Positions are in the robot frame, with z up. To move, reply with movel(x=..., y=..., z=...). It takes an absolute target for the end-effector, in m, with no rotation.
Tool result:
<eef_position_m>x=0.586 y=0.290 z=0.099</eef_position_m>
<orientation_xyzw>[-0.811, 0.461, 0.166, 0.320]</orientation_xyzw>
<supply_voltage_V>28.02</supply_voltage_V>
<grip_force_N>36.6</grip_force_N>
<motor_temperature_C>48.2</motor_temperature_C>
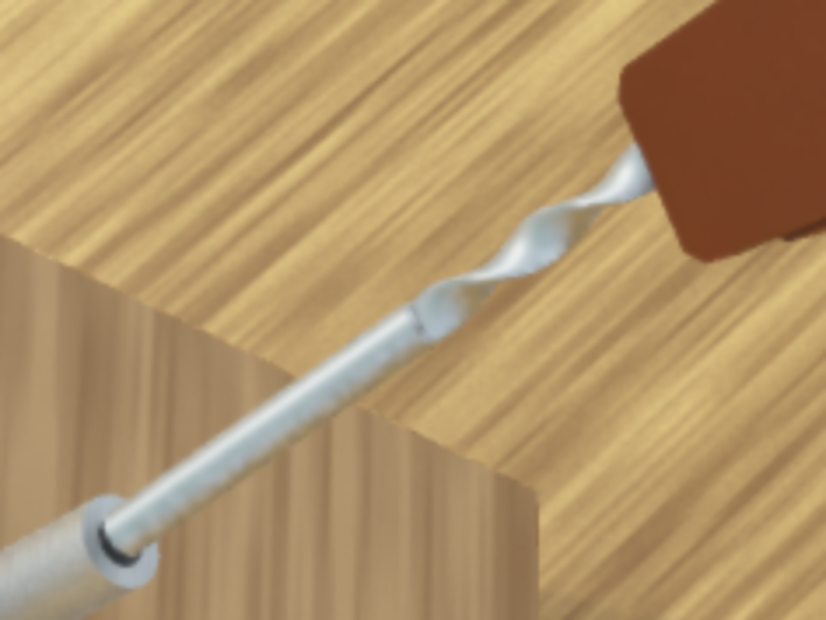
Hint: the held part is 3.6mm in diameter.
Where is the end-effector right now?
x=0.586 y=0.290 z=0.099
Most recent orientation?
[-0.811, 0.461, 0.166, 0.320]
